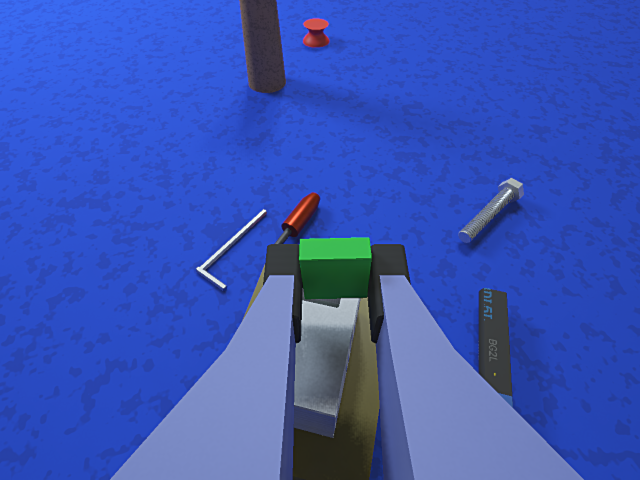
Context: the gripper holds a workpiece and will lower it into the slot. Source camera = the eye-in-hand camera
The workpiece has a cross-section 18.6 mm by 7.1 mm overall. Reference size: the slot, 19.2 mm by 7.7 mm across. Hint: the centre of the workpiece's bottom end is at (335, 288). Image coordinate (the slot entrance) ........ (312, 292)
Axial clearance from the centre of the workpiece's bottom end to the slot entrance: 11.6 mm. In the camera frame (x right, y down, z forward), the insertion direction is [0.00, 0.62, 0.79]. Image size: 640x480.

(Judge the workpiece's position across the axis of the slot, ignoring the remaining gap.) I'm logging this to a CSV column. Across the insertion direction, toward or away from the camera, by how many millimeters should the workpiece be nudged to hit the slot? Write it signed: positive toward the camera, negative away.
-5
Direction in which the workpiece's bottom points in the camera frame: [0.04, 0.62, 0.78]

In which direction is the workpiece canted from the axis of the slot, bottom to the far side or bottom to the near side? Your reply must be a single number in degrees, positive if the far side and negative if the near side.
0
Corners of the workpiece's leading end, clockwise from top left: (305, 279), (365, 278), (367, 298), (304, 299)

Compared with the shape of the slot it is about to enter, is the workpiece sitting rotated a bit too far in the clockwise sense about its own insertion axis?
No
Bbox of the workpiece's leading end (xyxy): [304, 278, 367, 299]

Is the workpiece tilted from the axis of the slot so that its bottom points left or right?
Right
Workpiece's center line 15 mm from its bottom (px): (335, 259)
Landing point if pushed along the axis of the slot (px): (334, 307)
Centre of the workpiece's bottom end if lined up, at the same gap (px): (312, 273)

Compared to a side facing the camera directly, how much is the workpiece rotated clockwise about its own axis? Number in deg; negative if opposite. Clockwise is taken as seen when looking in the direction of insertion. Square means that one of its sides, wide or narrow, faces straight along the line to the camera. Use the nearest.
-1
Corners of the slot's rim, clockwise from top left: (288, 276), (343, 288), (338, 308), (281, 296)
